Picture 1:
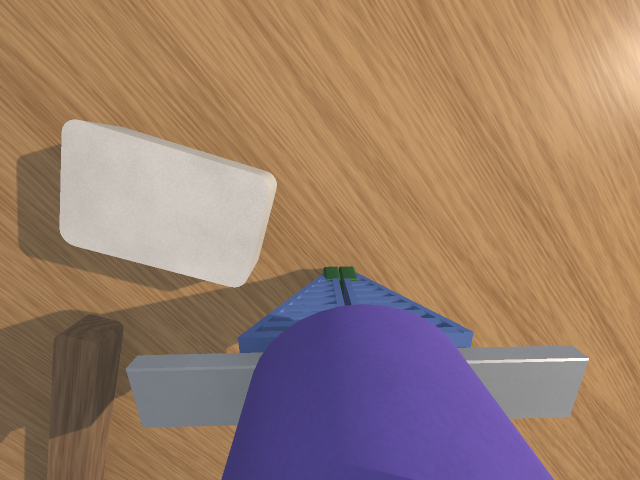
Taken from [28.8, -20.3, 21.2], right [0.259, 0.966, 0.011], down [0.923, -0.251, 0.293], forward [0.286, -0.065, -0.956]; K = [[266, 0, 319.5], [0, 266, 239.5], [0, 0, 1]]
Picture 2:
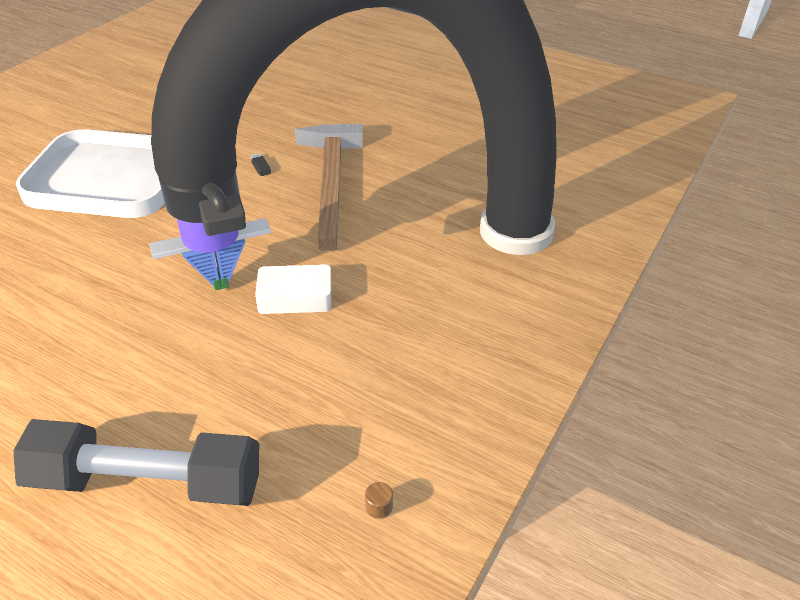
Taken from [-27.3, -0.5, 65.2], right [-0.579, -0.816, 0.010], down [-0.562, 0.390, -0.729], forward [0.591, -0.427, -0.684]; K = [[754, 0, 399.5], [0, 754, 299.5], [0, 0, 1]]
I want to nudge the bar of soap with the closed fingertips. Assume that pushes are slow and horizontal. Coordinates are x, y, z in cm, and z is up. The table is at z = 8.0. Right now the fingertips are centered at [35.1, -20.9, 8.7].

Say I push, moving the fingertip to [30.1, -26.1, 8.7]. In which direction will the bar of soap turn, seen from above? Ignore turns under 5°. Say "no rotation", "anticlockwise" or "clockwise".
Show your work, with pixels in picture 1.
The push goes from [338, 284] to [208, 220].
In picture 1, it goes mostly left.
The center of mass is at [176, 206]. Projected to the push's height, it's at [181, 204].
The push's line passes through the center of mass.
Pushing left, through the center of mass, slides it with almost no turn.
Answer: no rotation

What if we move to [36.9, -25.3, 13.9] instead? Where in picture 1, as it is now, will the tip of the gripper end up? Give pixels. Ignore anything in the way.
[243, 421]

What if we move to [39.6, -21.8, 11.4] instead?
[346, 398]

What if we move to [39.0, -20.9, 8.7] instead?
[355, 345]

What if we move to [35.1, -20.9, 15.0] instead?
[355, 380]
